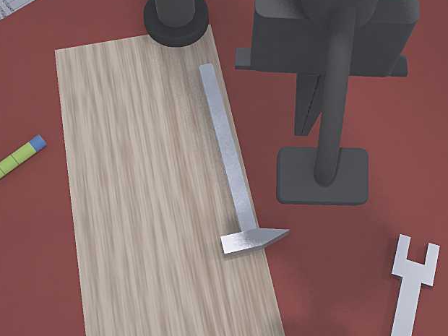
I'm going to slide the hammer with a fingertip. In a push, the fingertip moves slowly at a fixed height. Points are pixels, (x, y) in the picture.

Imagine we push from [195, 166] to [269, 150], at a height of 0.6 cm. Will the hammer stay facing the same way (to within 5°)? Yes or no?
No
